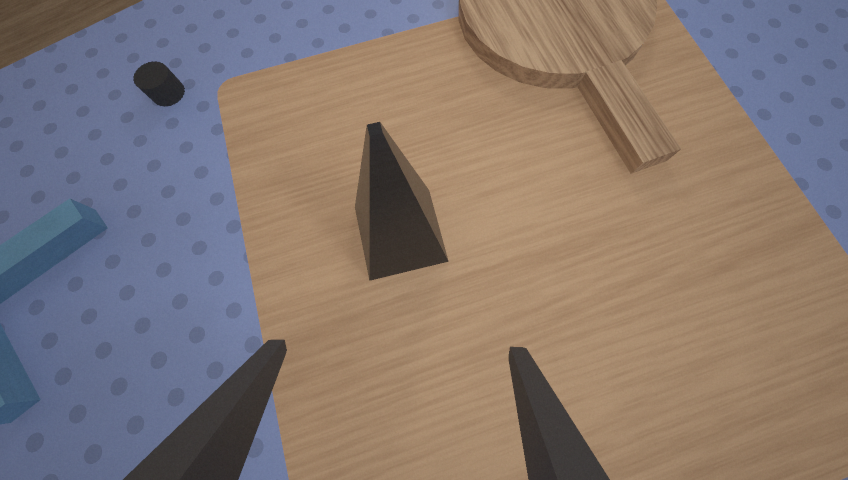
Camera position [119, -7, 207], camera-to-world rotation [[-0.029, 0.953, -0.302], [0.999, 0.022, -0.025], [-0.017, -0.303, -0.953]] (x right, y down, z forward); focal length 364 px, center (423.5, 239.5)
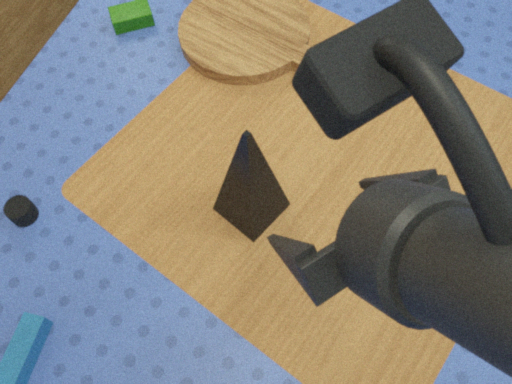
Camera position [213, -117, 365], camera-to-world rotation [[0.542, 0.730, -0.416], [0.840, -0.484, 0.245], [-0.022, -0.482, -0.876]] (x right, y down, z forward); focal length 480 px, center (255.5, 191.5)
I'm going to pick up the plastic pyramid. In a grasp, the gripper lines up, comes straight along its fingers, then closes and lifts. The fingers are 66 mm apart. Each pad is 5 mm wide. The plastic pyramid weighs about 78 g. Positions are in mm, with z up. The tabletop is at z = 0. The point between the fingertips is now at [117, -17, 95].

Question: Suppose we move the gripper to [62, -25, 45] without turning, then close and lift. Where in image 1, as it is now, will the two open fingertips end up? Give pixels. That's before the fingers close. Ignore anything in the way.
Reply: [324, 226] and [464, 230]

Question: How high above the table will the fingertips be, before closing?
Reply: 45 mm

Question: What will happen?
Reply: It slips out as the fingers close.
